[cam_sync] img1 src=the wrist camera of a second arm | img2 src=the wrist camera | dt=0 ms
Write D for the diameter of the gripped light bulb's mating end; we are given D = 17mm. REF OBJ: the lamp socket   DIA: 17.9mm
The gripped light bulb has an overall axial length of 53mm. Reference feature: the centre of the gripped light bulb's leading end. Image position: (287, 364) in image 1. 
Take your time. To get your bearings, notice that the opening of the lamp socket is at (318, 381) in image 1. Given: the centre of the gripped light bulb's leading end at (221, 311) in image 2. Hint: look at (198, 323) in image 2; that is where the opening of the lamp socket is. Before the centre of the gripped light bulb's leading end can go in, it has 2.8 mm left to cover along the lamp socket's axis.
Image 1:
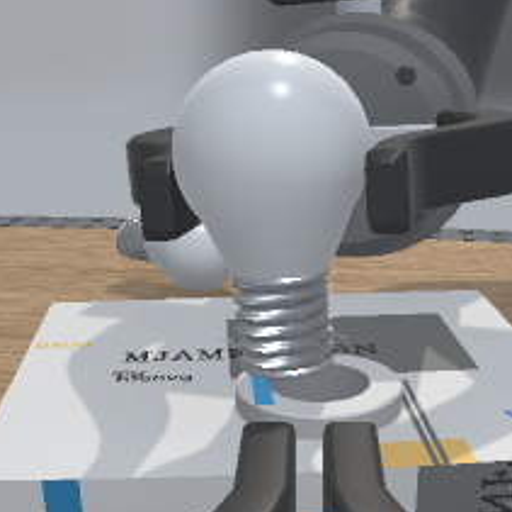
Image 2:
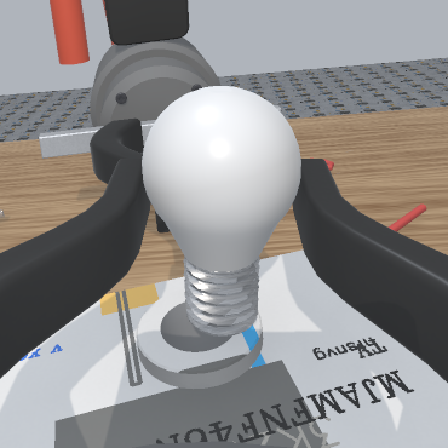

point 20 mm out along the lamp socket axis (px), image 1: (319, 269)
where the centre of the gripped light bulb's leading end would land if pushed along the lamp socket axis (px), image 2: (222, 322)
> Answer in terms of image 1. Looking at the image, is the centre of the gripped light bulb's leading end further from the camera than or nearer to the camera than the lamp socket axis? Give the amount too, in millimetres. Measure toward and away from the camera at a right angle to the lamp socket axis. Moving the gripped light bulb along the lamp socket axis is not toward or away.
further, 1 mm
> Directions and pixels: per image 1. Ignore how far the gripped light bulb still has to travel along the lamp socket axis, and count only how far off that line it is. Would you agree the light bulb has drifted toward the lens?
No
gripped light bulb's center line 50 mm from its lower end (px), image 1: (265, 70)
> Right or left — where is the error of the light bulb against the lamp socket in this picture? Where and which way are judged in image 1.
Left
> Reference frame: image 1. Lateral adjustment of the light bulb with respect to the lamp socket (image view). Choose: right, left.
Right
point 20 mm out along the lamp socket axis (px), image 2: (190, 247)
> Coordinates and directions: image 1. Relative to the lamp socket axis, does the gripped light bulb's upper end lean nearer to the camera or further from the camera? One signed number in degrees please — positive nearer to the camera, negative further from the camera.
-3
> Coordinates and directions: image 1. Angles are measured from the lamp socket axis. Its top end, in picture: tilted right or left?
left
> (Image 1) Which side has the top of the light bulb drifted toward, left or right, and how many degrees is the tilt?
Left, 4°
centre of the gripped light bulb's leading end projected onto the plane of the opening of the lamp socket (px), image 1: (287, 379)
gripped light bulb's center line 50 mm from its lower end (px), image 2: (220, 105)
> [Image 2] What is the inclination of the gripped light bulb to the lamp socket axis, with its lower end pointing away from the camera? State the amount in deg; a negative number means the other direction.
2
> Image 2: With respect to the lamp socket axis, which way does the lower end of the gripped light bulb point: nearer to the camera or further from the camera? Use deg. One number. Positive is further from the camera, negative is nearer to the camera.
2
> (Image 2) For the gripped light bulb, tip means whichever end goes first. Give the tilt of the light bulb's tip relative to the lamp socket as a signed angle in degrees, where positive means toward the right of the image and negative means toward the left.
-4°
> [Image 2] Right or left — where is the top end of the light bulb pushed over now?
It is pushed over to the right.
